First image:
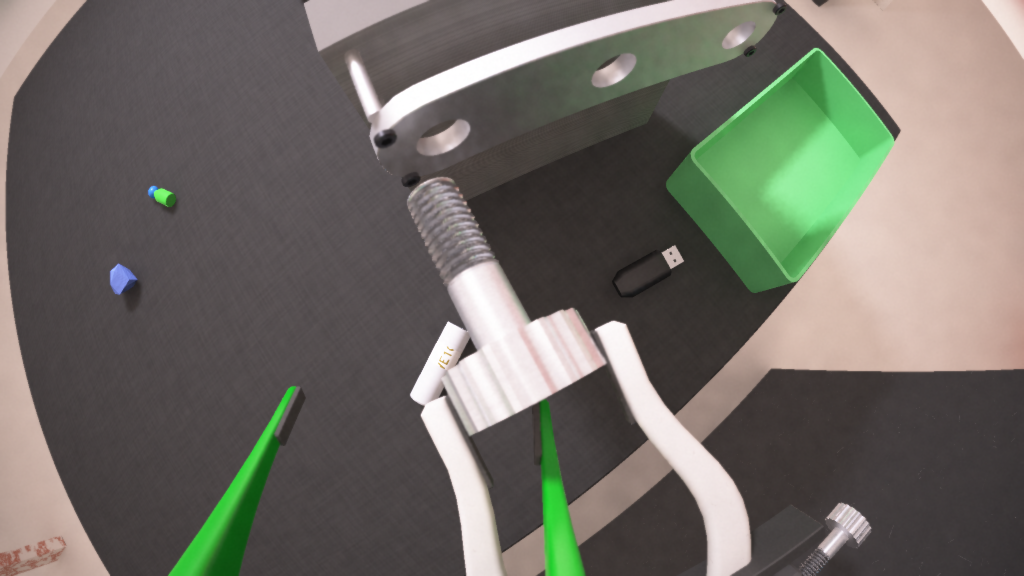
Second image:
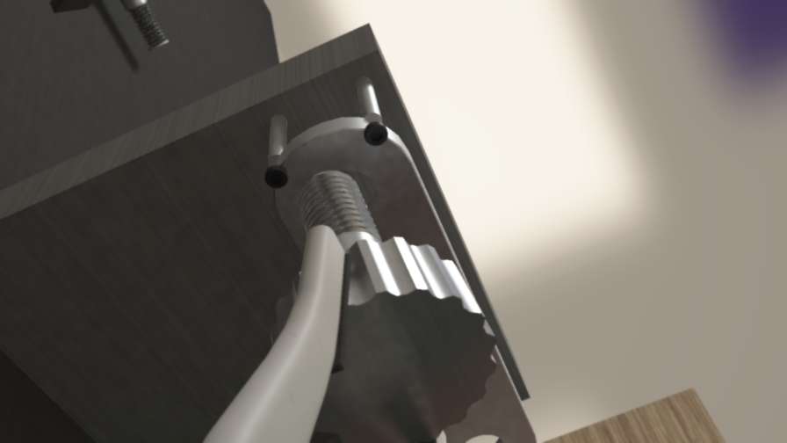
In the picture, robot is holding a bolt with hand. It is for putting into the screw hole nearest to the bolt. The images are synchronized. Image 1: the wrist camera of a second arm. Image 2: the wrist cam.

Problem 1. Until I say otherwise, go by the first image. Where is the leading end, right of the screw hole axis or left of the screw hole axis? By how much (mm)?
left, 10.4 mm

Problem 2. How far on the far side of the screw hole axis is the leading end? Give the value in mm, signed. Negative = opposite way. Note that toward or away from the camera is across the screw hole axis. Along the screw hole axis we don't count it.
1.6

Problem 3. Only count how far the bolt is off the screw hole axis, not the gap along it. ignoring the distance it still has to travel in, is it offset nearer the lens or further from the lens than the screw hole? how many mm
further from the lens, 1.6 mm

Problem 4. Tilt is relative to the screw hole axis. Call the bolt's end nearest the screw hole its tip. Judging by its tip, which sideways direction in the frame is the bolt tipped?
Left

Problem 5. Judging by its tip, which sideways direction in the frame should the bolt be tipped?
Right

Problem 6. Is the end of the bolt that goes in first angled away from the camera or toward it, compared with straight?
away

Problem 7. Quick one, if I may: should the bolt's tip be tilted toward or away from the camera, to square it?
Toward

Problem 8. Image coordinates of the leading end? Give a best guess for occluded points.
[430, 193]

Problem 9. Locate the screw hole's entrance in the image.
[443, 138]

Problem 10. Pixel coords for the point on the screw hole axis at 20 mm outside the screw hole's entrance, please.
[470, 192]

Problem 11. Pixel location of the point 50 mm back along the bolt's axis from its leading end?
[510, 348]

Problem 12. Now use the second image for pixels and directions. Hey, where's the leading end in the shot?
[328, 197]

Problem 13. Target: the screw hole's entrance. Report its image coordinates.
[348, 198]

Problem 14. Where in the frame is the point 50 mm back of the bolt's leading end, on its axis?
[373, 324]

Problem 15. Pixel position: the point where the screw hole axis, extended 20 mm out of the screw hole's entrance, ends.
[353, 238]

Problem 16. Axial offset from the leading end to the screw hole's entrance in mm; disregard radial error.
14.3 mm

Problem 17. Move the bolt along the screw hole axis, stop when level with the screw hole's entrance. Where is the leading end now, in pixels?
[326, 170]

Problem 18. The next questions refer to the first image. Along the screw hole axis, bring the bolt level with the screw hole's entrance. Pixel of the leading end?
[413, 155]
